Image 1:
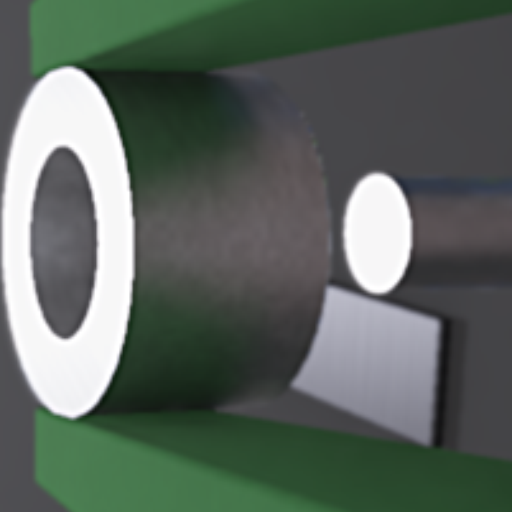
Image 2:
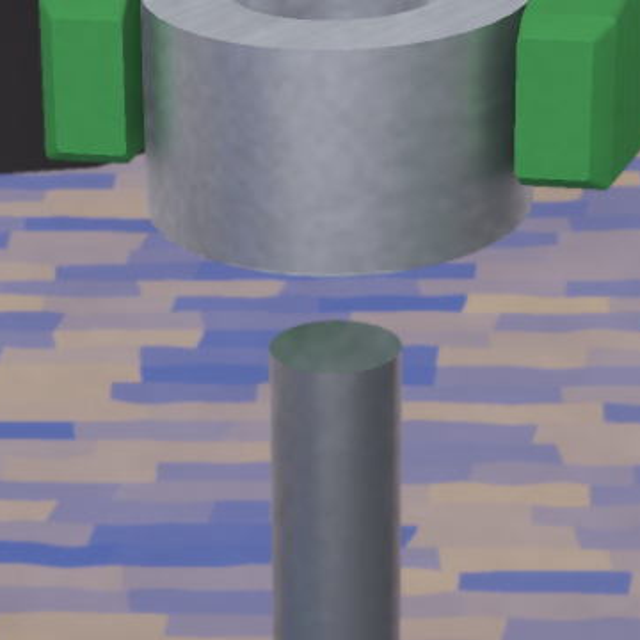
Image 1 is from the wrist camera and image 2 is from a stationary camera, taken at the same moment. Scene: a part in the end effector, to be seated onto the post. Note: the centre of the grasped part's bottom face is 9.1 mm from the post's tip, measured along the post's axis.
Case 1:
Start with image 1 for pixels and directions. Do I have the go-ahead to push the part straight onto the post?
Yes. It's lined up and straight, so slide it straight on.
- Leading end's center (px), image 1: [247, 240]
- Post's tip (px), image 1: [377, 233]
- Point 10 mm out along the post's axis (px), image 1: [241, 234]
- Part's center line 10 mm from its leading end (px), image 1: [104, 242]
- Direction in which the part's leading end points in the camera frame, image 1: [0.95, -0.01, 0.32]
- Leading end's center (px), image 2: [338, 203]
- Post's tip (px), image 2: [335, 346]
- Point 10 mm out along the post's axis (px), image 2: [334, 183]
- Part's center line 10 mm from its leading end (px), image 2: [337, 33]
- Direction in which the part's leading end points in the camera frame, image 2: [0.06, 0.88, 0.47]
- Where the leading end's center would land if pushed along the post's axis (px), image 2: [338, 352]
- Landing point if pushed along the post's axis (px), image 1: [370, 239]
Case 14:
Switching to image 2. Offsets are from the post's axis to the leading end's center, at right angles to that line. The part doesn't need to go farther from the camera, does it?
Yes, it does.
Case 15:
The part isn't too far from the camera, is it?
No, it isn't.
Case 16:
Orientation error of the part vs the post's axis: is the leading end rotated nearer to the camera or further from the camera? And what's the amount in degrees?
0°
